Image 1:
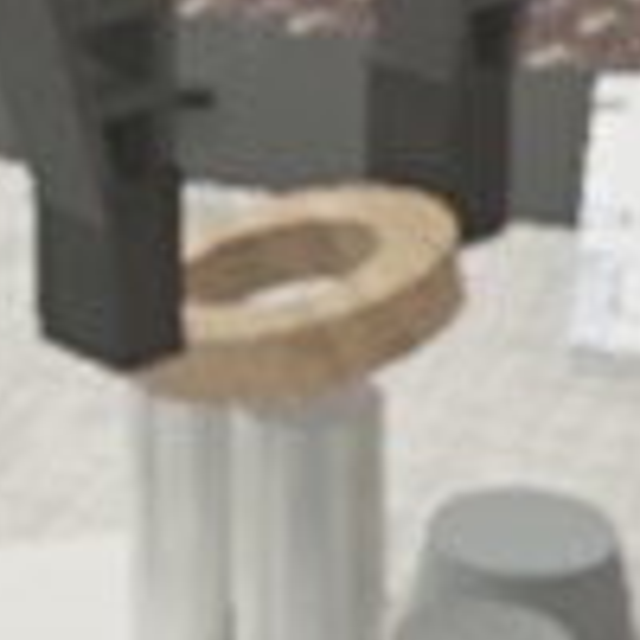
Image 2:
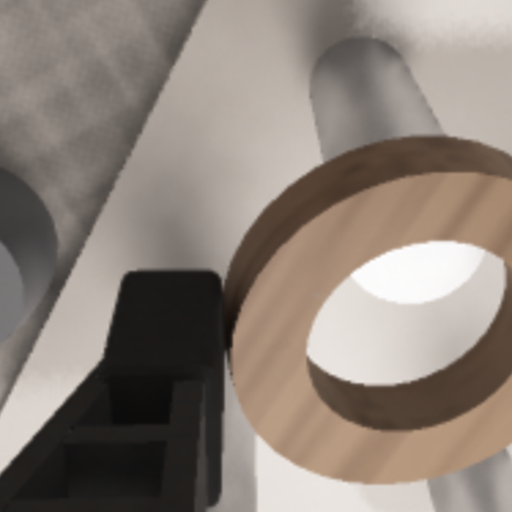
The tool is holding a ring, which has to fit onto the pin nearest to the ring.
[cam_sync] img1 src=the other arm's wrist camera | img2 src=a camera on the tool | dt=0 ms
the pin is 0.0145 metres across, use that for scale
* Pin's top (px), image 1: (310, 397)
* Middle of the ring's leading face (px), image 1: (293, 327)
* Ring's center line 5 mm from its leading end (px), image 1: (281, 279)
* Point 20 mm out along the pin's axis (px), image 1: (310, 198)
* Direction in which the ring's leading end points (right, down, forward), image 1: [0.26, 0.93, 0.25]
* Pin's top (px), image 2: (413, 235)
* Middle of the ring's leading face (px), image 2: (399, 297)
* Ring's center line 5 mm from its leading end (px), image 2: (414, 329)
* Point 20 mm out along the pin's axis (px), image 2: (447, 328)
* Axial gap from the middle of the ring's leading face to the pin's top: 5.3 mm
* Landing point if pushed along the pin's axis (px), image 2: (392, 274)
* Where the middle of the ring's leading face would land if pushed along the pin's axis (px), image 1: (293, 378)
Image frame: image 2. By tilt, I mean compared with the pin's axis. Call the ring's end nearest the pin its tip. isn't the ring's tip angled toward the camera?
yes
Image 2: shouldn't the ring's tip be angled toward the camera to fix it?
no
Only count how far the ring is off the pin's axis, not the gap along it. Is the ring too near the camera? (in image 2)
No
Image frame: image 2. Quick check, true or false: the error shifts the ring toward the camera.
False
